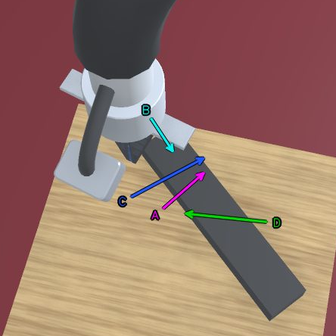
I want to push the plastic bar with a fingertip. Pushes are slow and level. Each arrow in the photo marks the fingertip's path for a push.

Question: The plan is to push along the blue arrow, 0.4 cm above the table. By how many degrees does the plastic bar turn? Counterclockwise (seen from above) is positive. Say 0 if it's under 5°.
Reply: -26
